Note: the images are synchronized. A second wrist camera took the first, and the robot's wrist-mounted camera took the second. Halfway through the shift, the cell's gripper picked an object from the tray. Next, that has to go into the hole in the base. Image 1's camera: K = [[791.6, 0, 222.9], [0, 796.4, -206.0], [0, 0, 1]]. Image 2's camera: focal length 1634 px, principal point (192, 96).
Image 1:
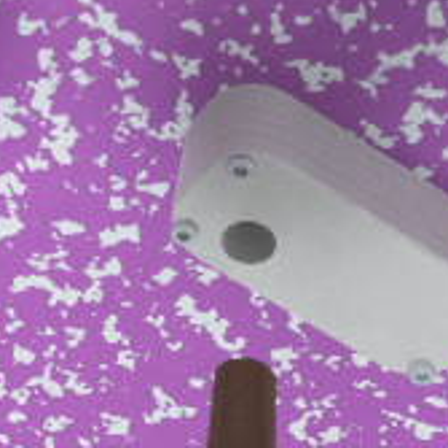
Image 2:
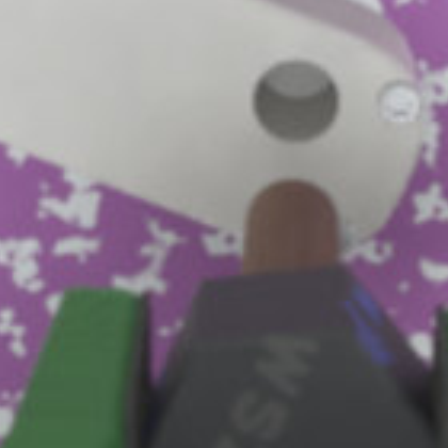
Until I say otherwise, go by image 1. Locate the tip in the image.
(245, 380)

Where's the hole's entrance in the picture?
(248, 242)

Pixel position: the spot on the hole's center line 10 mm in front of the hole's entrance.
(246, 287)

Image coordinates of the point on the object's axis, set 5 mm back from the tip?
(243, 412)

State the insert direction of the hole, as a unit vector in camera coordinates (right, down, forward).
[0.08, -0.31, 0.95]

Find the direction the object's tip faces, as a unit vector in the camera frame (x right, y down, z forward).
[0.09, -0.31, 0.95]

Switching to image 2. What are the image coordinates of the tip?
(292, 222)

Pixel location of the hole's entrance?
(296, 101)

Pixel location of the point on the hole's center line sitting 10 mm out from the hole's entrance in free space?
(295, 126)

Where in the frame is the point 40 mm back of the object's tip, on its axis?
(288, 392)

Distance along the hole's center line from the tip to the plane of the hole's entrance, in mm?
30.4 mm

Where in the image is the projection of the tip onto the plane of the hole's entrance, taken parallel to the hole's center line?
(296, 135)

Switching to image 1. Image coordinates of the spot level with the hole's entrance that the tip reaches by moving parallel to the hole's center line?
(253, 226)

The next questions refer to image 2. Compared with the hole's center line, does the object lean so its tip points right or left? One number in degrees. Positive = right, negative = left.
-1

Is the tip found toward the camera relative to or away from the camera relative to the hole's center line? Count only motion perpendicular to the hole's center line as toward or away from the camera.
away

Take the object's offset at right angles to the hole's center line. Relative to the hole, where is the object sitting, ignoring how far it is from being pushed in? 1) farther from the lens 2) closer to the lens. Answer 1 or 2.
1

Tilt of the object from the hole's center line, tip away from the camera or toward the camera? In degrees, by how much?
0°
